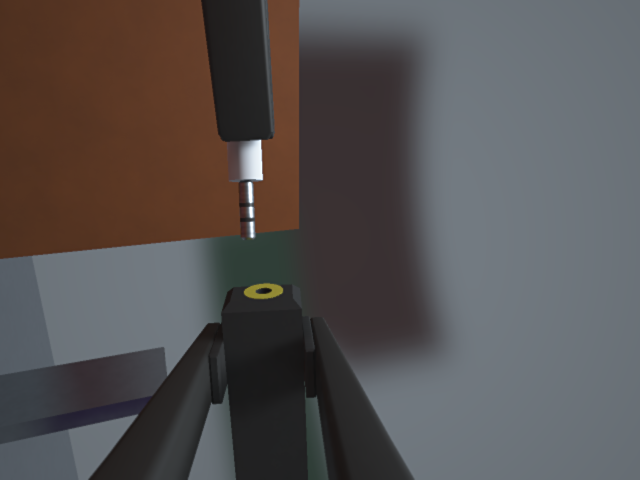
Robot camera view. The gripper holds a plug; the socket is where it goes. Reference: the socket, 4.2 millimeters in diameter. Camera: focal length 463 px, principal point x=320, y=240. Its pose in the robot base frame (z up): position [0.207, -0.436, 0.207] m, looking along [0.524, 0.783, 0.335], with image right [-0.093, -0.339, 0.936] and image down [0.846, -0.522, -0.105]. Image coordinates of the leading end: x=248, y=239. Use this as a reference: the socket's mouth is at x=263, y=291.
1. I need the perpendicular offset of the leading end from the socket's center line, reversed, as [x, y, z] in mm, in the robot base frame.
[-0.2, -0.6, 2.8]

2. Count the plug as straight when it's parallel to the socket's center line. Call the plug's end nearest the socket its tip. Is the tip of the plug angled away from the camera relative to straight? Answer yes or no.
no

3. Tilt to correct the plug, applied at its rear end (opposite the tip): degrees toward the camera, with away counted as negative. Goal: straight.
13°

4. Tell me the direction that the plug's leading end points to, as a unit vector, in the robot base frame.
[0.87, -0.50, -0.06]

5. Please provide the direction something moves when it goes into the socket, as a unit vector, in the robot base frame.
[0.96, -0.29, 0.01]

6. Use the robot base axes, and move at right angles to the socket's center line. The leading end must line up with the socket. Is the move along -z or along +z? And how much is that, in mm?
2.8 mm +z
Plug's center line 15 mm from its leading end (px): x=245, y=176
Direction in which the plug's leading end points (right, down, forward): [0.04, 1.00, 0.05]
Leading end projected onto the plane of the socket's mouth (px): x=251, y=291
